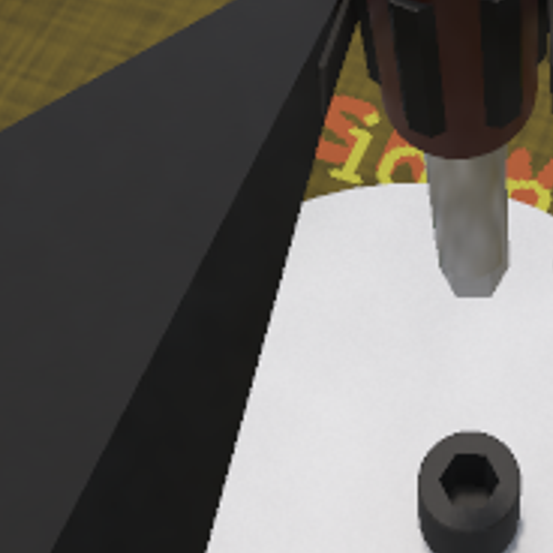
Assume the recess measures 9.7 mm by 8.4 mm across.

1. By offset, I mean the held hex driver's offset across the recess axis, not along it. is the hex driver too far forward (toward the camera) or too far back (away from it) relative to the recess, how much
too far back, 1 mm

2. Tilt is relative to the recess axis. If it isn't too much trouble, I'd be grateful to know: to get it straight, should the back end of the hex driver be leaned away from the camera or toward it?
Away

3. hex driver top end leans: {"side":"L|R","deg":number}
{"side":"L","deg":1.8}
